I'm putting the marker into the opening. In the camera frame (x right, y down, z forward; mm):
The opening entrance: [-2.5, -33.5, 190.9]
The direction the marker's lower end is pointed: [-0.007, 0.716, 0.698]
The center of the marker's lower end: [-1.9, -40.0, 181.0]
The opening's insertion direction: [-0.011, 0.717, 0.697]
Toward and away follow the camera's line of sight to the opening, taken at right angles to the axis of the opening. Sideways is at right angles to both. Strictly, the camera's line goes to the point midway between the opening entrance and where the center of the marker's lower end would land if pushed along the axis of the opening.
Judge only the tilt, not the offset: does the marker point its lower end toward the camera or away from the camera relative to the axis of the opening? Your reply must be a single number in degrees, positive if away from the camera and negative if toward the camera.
0
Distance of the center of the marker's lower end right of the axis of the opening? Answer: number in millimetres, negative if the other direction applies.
0.4
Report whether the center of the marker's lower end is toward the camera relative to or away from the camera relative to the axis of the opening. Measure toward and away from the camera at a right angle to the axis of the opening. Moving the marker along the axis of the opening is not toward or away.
toward
